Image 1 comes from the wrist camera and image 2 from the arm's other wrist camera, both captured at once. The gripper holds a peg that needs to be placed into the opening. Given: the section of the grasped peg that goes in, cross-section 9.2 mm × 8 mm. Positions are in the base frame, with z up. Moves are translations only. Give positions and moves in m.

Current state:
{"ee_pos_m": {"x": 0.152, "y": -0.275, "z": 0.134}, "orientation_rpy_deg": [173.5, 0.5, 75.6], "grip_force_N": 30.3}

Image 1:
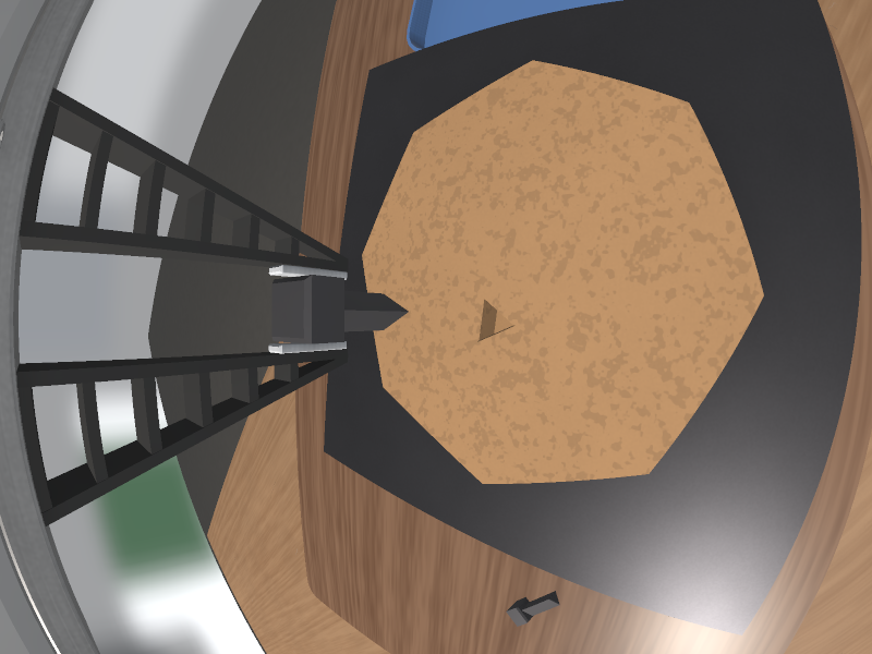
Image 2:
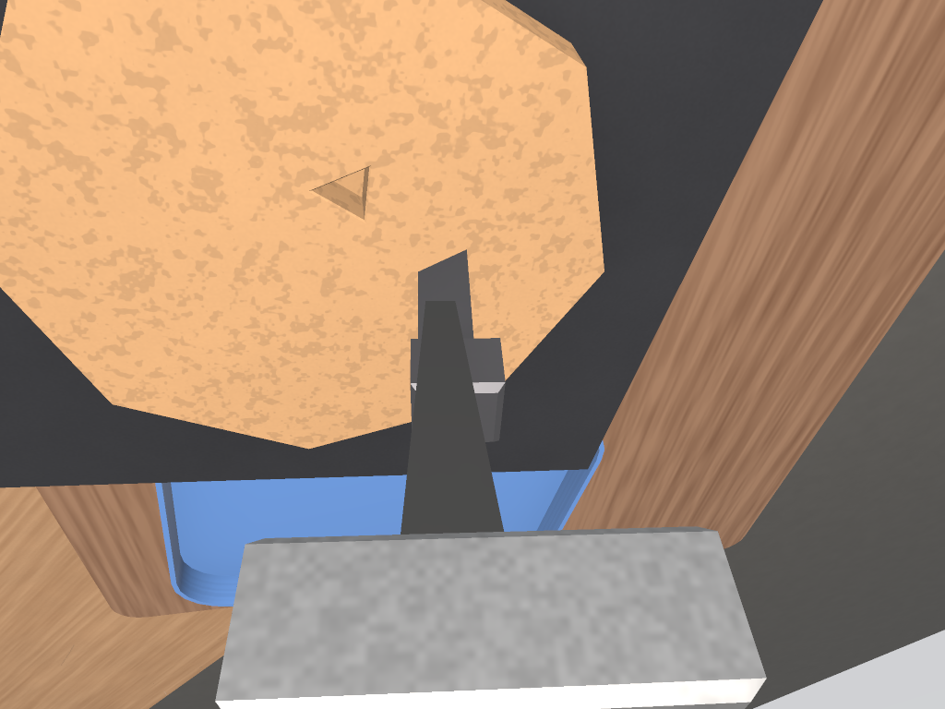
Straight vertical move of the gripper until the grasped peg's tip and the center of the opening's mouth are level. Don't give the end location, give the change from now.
{"x": 0.000, "y": 0.000, "z": -0.021}
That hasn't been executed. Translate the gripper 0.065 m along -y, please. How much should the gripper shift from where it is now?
{"x": 0.000, "y": -0.065, "z": 0.000}
